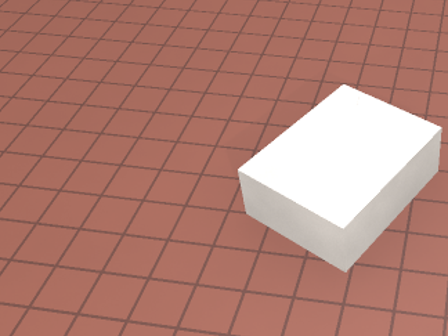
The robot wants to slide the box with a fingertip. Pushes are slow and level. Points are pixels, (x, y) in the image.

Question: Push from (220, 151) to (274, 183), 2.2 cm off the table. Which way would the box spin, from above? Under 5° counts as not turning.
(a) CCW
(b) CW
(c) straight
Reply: a
